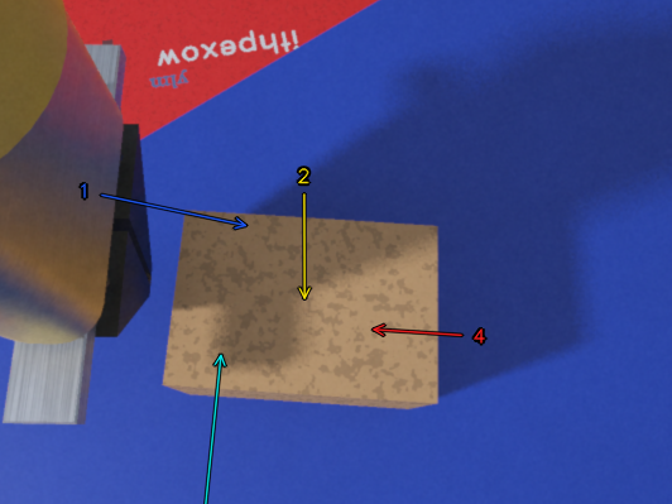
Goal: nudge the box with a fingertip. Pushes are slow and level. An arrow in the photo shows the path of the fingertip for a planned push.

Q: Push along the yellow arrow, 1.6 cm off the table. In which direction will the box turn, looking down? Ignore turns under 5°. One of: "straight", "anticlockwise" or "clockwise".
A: straight
